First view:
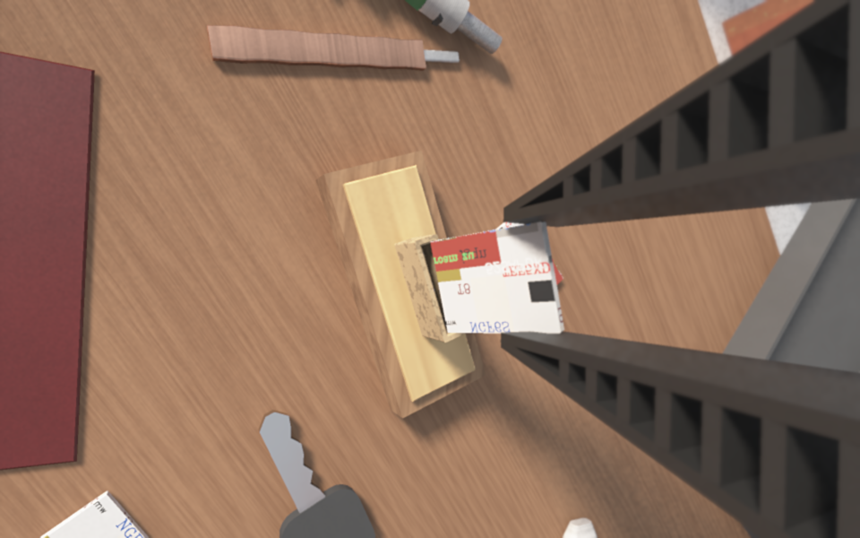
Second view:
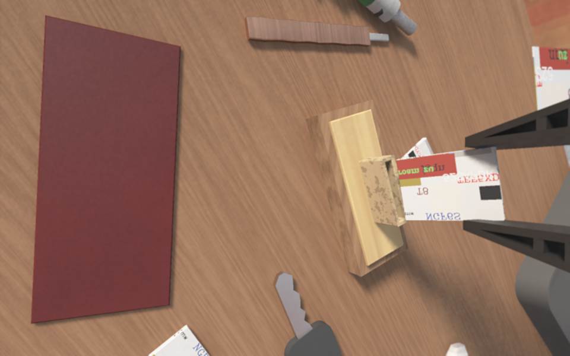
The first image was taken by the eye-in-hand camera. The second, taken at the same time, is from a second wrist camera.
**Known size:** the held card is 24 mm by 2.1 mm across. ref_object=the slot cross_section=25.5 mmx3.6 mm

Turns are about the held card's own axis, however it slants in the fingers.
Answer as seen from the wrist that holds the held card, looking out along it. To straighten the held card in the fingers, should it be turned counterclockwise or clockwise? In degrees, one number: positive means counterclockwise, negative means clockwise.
-12.1
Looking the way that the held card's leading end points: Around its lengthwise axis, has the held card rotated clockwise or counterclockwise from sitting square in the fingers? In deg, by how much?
counterclockwise, 12.1°
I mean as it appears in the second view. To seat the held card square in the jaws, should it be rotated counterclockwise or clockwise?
clockwise
